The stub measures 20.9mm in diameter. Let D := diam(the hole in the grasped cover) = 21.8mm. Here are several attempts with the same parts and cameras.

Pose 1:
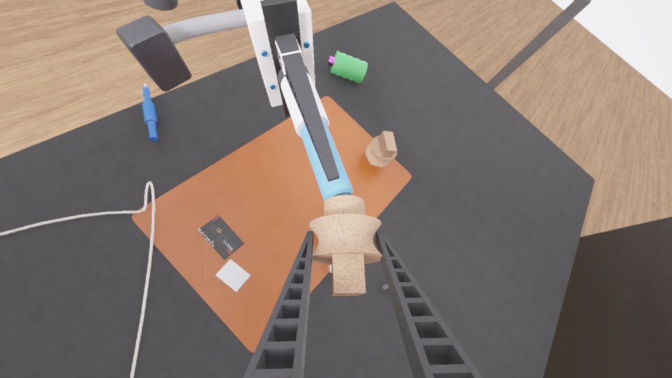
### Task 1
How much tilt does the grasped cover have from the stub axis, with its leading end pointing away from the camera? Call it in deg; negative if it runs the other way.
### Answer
4
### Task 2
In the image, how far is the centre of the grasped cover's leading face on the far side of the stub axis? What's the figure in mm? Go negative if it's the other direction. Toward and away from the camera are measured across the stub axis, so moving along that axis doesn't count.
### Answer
-6.5
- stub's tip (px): (339, 198)
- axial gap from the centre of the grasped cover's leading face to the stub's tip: 6.4 mm

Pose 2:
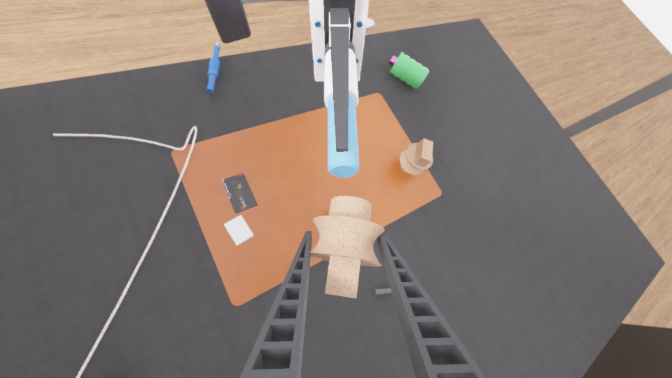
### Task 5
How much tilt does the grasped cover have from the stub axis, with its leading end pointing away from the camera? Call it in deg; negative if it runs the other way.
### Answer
-4
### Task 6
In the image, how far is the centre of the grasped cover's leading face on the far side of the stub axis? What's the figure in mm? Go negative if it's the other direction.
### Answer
0.3
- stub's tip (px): (343, 171)
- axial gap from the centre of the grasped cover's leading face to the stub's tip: 22.2 mm
